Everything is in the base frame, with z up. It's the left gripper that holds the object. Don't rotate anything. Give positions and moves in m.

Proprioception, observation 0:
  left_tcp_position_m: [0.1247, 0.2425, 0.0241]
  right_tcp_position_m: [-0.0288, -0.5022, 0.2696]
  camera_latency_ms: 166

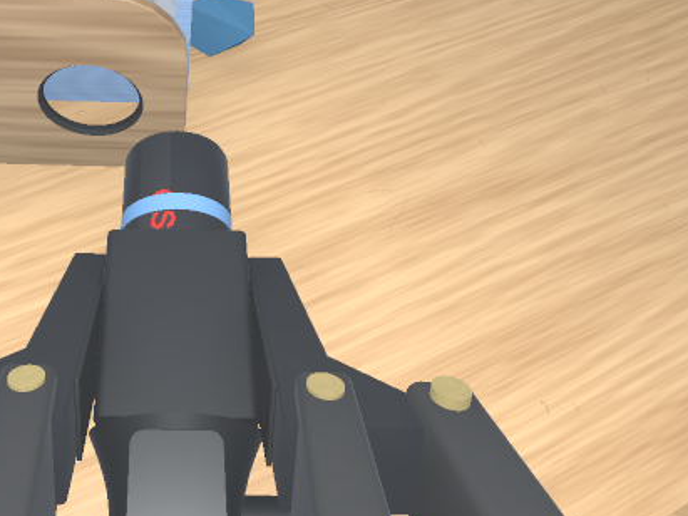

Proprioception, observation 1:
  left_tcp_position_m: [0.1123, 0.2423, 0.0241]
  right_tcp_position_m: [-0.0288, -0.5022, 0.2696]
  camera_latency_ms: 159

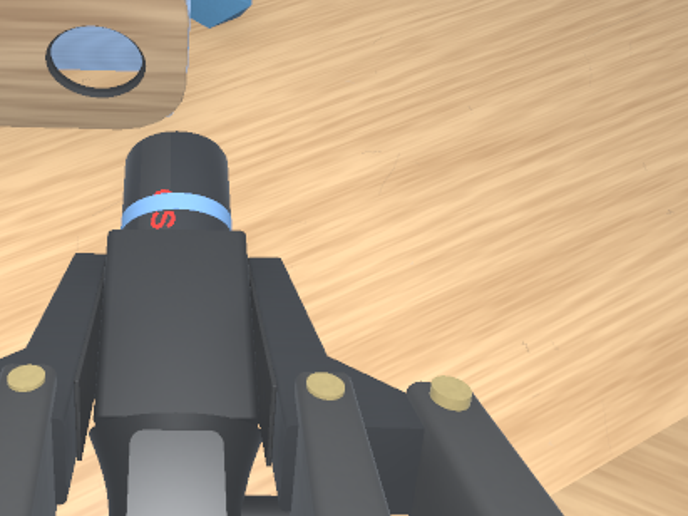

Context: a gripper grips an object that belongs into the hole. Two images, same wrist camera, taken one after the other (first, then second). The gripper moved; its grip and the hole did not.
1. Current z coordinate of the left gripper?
0.0241

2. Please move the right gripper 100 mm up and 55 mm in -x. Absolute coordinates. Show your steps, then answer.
Now at [-0.0288, -0.5022, 0.2696]
Move by [-0.0550, 0.0000, 0.1000]
x: -0.0288 - 0.0550 = -0.0838
y: -0.5022 + 0.0000 = -0.5022
z: 0.2696 + 0.1000 = 0.3696
Final answer: [-0.0838, -0.5022, 0.3696]

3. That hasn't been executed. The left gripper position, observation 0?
[0.1247, 0.2425, 0.0241]
